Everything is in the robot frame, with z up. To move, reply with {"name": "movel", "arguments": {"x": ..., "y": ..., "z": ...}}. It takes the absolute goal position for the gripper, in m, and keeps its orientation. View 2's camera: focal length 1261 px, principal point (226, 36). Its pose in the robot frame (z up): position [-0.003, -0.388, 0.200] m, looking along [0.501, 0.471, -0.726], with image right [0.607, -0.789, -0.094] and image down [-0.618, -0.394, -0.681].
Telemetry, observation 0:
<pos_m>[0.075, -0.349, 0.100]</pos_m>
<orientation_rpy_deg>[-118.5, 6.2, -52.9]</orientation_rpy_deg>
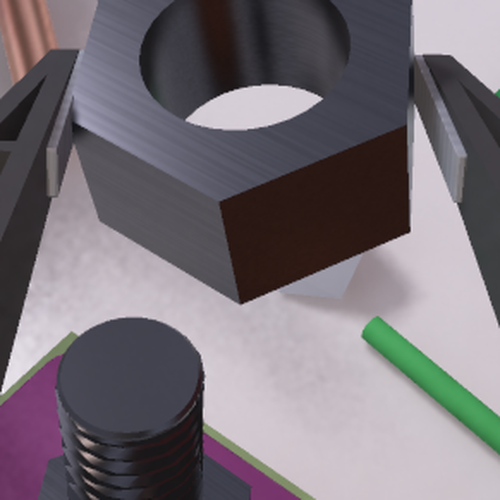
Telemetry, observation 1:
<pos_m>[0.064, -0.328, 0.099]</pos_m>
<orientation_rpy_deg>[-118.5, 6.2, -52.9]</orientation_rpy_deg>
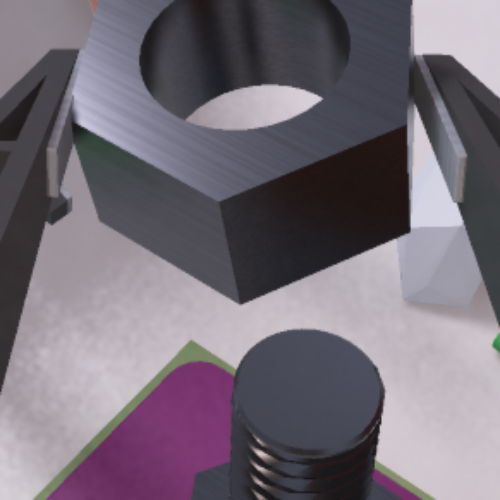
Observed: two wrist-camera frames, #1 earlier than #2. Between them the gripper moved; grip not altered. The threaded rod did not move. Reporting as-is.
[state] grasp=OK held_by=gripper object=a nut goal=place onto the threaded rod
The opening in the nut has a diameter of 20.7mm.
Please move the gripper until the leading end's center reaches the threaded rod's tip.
{"name": "movel", "arguments": {"x": 0.061, "y": -0.334, "z": 0.058}}

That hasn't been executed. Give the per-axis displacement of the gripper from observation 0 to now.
[-0.011, 0.021, -0.001]

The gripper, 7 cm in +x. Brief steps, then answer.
Now at [0.064, -0.328, 0.099]
Move by [0.070, 0.000, 0.000]
x: 0.064 + 0.070 = 0.134
y: -0.328 + 0.000 = -0.328
z: 0.099 + 0.000 = 0.099
Answer: {"name": "movel", "arguments": {"x": 0.134, "y": -0.328, "z": 0.099}}
